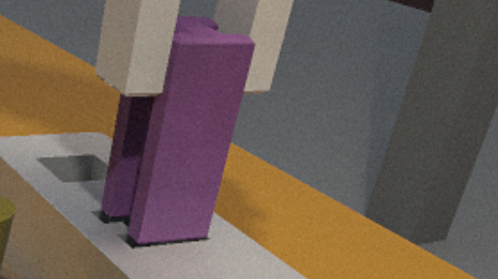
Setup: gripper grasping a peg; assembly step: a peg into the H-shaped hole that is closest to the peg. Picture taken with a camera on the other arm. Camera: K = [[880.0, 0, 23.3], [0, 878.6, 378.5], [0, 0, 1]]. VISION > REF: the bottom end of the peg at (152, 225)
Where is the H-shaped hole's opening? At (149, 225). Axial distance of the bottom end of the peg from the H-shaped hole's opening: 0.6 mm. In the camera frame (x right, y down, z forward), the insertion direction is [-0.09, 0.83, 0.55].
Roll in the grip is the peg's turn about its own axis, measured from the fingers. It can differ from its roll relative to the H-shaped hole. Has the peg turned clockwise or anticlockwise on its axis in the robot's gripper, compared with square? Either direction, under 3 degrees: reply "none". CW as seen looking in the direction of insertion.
none
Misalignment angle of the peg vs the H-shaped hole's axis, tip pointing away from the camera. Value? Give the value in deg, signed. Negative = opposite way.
1
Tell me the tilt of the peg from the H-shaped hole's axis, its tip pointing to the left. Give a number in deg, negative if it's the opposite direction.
1
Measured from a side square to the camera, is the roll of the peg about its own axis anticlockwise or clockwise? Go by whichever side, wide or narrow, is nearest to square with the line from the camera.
Anticlockwise
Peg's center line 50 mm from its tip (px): (187, 59)
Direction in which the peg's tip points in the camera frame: [-0.11, 0.82, 0.57]
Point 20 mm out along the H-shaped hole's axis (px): (160, 162)
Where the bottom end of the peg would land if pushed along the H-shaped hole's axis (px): (152, 227)
